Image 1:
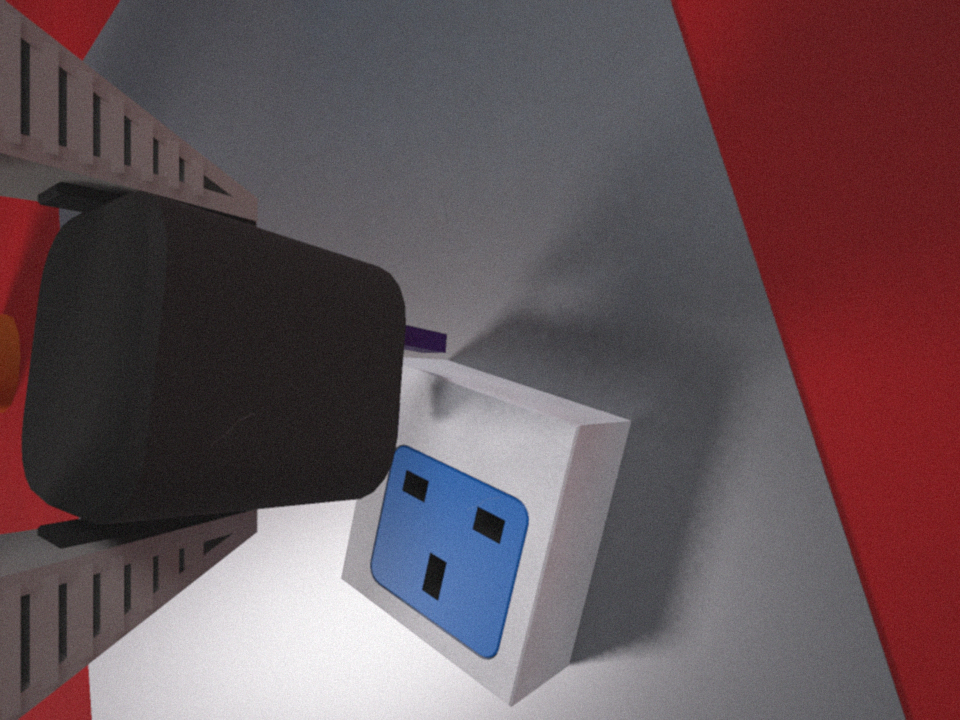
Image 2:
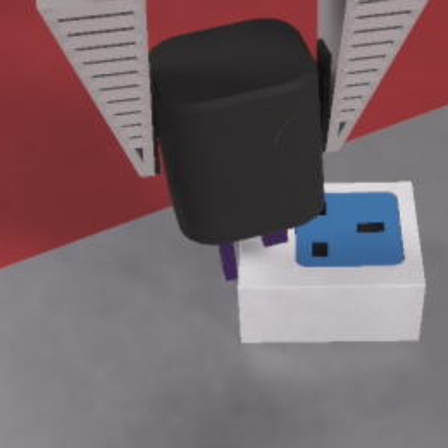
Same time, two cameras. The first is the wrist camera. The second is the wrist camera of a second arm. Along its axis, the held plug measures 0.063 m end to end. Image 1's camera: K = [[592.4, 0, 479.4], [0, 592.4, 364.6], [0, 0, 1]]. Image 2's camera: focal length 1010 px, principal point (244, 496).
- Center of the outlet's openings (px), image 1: (441, 544)
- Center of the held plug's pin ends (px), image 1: (396, 387)
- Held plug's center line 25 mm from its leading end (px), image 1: (303, 377)
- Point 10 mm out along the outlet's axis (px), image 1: (408, 554)
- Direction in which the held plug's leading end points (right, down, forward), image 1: [0.60, 0.10, 0.79]
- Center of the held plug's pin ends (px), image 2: (252, 247)
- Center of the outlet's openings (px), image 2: (347, 227)
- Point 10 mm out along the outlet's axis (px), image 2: (349, 202)
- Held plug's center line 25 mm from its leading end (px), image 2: (243, 179)
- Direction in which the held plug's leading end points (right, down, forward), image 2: [0.11, 0.62, 0.77]
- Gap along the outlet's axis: 5.9 mm
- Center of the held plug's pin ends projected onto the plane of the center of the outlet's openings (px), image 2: (253, 262)
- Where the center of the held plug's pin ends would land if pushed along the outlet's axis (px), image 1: (415, 387)
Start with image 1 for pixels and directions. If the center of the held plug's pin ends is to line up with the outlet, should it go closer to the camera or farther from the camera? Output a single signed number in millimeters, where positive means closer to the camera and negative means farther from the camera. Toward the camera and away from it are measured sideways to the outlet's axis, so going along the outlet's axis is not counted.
2.0
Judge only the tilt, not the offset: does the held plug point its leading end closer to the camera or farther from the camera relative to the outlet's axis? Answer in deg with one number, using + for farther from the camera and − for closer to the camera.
2
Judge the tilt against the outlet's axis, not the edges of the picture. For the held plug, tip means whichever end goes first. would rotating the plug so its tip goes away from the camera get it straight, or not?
no
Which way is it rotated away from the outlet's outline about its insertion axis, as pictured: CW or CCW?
CCW
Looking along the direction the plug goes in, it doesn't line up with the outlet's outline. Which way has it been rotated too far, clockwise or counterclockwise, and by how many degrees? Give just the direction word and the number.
counterclockwise 14
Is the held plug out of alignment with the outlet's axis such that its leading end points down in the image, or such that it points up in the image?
Down
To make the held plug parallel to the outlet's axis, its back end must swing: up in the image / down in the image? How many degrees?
4° down
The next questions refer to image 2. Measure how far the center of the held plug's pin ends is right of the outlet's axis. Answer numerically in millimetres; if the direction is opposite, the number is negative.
-31.1
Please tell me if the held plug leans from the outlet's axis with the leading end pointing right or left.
Right
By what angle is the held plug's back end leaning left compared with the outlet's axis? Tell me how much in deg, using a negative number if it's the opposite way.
4
